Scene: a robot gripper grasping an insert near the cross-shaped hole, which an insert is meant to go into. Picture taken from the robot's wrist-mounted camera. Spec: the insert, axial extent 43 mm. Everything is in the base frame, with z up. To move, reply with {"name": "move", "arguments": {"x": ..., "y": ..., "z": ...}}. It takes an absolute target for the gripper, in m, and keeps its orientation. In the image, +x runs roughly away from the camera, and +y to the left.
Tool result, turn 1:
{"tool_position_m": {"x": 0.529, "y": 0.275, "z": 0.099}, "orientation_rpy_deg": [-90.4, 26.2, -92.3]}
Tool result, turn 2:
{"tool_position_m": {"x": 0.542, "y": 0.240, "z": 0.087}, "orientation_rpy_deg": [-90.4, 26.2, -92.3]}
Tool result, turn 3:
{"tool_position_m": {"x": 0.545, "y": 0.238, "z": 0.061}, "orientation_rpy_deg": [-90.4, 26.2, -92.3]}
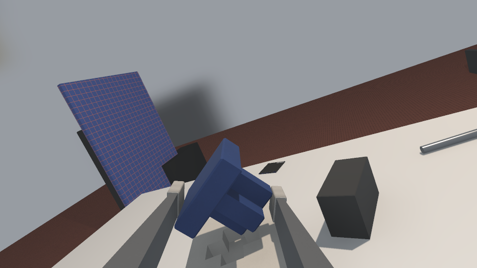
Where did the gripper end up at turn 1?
{"x": 0.529, "y": 0.275, "z": 0.099}

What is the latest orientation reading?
[-90.4, 26.2, -92.3]
